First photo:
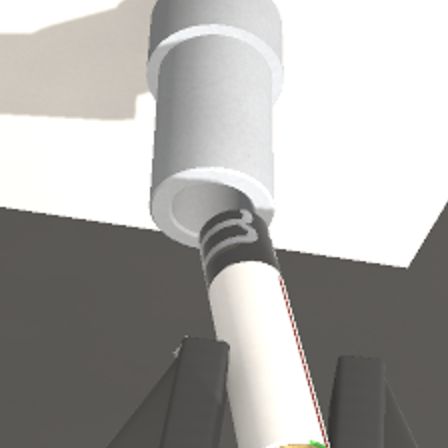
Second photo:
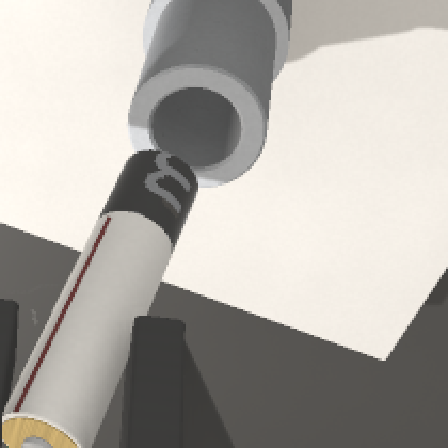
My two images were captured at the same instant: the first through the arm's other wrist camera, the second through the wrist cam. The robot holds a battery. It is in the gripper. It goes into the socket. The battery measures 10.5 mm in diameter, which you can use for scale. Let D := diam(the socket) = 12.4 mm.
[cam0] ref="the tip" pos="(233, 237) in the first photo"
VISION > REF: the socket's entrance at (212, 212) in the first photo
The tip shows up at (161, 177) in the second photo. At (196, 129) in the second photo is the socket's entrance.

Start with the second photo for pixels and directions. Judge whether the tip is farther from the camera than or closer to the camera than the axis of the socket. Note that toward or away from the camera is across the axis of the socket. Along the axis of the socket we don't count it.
Farther
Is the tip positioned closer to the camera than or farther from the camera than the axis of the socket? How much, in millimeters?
3.9 mm farther
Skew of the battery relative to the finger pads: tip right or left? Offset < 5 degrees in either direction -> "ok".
Right
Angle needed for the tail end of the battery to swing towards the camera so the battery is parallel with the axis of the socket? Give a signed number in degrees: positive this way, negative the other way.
14
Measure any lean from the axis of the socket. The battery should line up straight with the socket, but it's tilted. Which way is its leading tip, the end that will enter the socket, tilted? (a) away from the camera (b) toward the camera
b
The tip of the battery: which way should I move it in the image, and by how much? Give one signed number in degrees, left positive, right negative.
8°
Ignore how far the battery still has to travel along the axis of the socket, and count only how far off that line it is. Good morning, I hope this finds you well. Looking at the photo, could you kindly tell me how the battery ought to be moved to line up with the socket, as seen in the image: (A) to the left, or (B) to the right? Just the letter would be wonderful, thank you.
B
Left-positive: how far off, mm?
3.1 mm
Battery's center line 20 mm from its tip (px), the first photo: (255, 330)
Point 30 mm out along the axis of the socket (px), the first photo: (207, 381)
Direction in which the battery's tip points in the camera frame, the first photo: [-0.19, -0.67, 0.72]
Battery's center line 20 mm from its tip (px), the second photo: (112, 285)
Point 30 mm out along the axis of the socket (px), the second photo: (169, 255)
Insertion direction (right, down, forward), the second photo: [0.18, -0.59, 0.79]
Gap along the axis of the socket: 7.8 mm
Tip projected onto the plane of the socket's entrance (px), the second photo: (168, 149)
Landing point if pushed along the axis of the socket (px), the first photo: (234, 196)
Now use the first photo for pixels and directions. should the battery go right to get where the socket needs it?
no
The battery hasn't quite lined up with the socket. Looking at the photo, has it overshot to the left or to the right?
It has overshot to the right.
